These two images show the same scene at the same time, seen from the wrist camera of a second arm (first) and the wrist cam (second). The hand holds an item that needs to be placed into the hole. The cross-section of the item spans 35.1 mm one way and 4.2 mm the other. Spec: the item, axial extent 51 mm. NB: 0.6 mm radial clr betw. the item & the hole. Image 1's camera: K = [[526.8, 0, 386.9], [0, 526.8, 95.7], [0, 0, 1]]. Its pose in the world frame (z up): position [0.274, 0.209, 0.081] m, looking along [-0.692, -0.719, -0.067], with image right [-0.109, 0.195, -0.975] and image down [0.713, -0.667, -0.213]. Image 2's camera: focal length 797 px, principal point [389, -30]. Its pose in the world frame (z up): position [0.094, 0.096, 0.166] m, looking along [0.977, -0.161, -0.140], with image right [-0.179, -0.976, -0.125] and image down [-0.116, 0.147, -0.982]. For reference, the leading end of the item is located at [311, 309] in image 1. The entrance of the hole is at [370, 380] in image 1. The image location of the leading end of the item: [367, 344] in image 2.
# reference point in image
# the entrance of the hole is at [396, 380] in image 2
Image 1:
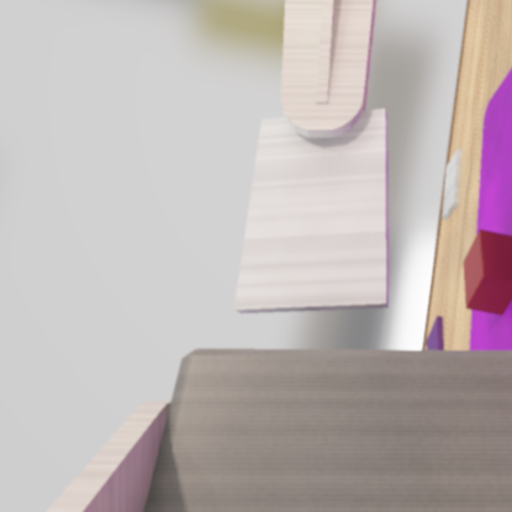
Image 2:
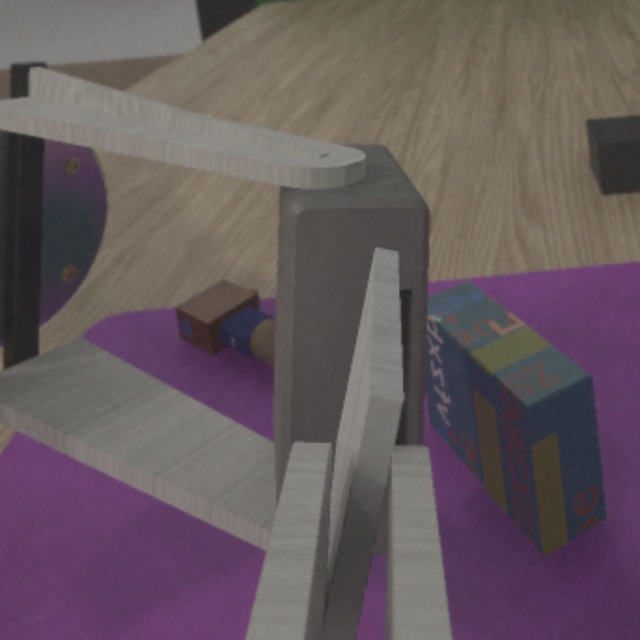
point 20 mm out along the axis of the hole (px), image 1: [372, 291]
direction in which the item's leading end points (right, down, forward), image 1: [0.01, 0.83, -0.55]
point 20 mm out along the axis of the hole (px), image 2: [416, 440]
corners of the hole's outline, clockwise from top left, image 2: [385, 290], [412, 289], [407, 470], [380, 472]
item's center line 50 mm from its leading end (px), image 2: [357, 538]
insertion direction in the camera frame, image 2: [-0.16, -0.01, 0.99]
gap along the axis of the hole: 12.6 mm
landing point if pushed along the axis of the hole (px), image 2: [358, 314]
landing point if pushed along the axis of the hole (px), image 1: [305, 369]
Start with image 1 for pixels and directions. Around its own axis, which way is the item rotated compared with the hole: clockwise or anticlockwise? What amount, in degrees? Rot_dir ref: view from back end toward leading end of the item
clockwise, 10°
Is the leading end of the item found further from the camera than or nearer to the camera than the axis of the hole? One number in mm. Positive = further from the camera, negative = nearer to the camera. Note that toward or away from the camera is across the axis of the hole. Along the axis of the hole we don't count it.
-7.1
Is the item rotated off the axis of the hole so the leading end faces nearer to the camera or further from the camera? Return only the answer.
further
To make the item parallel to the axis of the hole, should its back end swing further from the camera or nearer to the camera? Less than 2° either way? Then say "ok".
further
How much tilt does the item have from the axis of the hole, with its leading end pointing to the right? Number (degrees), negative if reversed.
1
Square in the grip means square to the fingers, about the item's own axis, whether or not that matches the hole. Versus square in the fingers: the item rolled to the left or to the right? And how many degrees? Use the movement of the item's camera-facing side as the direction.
left, 9°
